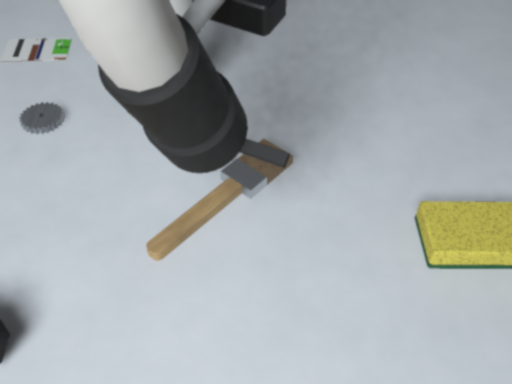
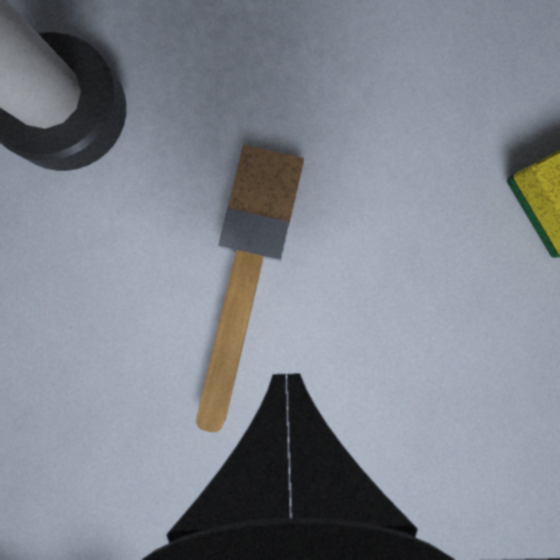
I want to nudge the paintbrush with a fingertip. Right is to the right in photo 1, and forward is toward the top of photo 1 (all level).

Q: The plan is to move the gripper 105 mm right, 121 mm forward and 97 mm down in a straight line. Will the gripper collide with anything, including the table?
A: No.
